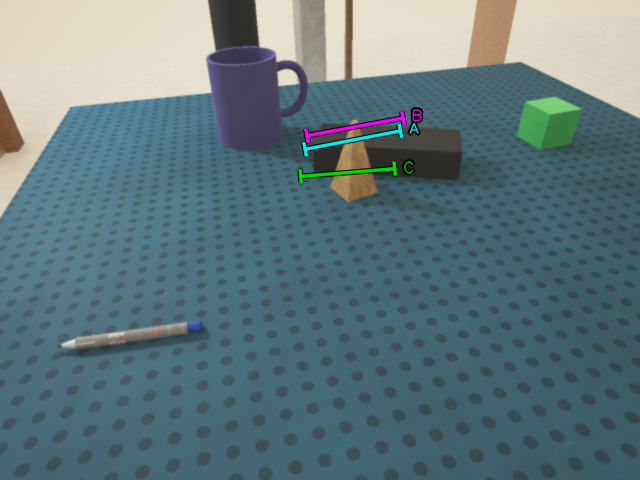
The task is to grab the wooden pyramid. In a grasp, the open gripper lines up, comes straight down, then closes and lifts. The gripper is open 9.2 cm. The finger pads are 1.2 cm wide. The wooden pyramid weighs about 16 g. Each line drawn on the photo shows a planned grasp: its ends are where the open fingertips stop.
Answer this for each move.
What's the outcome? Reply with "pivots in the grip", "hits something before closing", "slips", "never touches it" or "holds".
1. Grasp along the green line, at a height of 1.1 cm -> hits something before closing
